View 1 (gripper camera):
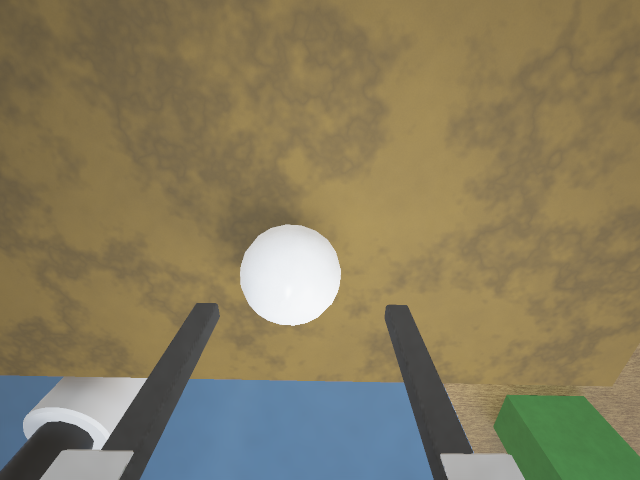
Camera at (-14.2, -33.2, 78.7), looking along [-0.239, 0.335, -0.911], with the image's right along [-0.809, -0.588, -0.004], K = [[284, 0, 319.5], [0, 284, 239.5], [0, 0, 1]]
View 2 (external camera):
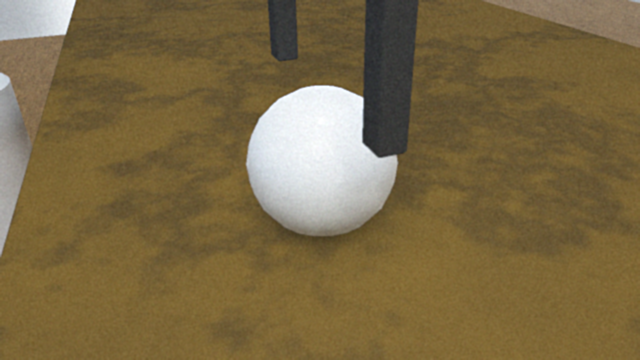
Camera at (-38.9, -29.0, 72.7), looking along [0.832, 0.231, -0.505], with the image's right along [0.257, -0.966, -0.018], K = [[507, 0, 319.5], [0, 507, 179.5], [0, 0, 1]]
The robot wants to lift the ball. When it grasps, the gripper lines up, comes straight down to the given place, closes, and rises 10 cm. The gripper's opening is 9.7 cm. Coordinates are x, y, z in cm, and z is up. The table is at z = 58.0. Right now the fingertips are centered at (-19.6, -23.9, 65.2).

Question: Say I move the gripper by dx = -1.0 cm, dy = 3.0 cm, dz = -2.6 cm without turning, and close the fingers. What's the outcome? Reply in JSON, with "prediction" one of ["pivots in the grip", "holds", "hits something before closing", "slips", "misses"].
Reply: {"prediction": "slips"}

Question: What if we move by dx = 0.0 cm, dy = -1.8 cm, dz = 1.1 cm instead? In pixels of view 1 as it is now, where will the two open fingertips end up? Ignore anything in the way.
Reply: (228, 300) and (411, 302)
